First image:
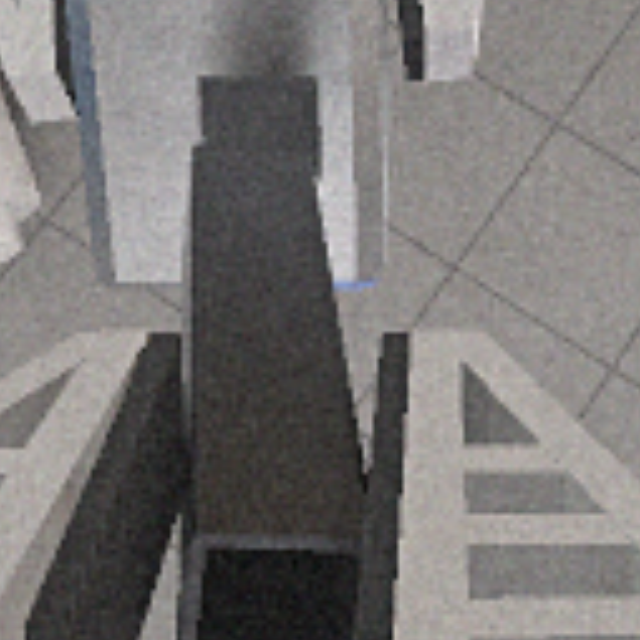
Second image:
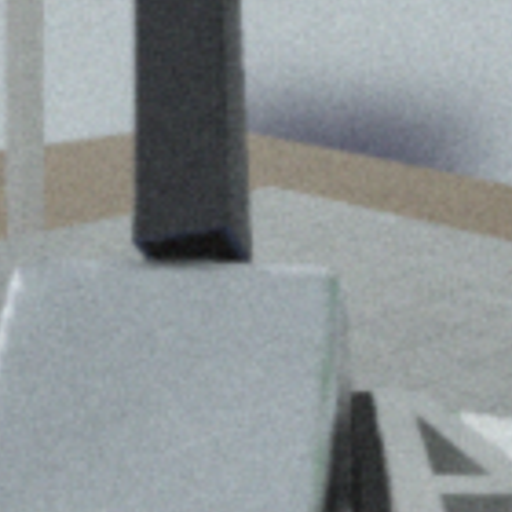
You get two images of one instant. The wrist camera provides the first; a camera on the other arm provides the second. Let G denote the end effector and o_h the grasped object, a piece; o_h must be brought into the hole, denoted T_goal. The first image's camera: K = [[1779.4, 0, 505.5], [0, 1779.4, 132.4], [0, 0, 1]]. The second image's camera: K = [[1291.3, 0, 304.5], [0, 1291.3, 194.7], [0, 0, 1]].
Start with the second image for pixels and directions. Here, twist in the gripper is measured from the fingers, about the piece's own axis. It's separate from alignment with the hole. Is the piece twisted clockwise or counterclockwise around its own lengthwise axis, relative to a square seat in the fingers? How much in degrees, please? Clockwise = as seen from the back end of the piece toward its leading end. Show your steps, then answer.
Across its leading end, its midline runs from [146, 262] to [242, 247]
Square in the fingers, that would run from [144, 259] to [243, 250]
So it's rolled about 8° clockwise
So: Clockwise, 8 degrees
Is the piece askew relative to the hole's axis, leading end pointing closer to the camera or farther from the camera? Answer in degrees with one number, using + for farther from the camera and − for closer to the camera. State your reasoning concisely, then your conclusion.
Leading end at [194, 254]
30 mm back along its center line: [189, 18]
If it were straight, that would be at [228, 41]
The difference has a component of 19.4 px closer to the camera
At about 6.22 px/mm, that's 19.4 / 6.22 = 3.1 mm
Its back end leans asin(3.1 / 30) = 6° that way, so its leading end points farther from the camera
So: 6
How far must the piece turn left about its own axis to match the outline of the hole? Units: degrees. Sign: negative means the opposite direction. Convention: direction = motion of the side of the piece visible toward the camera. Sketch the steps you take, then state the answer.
Across its leading end, its midline runs from [146, 262] to [242, 247]
Matched to the hole, that would run from [144, 259] to [243, 250]
So it's rolled about 8° left
So: -8
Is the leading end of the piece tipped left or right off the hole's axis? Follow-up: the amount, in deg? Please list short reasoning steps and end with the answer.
Leading end at [194, 254]
30 mm back along its center line: [189, 18]
If it were straight, that would be at [228, 41]
The difference has a component of 42.1 px left
At about 8.87 px/mm, that's 42.1 / 8.87 = 4.7 mm
Its back end leans asin(4.7 / 30) = 9° that way, so its leading end points right
So: Right, 9 degrees
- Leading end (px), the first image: [246, 202]
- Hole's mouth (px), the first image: [259, 131]
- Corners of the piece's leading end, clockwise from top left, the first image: [191, 142], [312, 151], [300, 261], [181, 253]
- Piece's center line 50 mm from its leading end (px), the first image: [271, 528]
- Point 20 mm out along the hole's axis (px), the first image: [237, 248]
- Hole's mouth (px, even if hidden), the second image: [177, 364]
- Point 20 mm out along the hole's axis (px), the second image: [204, 197]
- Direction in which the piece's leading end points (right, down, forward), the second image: [0.06, 0.86, -0.51]
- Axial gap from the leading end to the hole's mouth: 12.7 mm
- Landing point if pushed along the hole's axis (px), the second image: [176, 364]
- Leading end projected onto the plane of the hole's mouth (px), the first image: [260, 131]
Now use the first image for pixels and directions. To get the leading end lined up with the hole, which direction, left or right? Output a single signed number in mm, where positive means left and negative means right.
0.1
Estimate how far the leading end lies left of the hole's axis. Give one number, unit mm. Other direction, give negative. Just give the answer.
-0.1
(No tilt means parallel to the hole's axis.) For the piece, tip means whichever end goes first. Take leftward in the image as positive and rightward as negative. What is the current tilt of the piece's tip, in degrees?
6°
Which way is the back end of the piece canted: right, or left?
It's canted right.
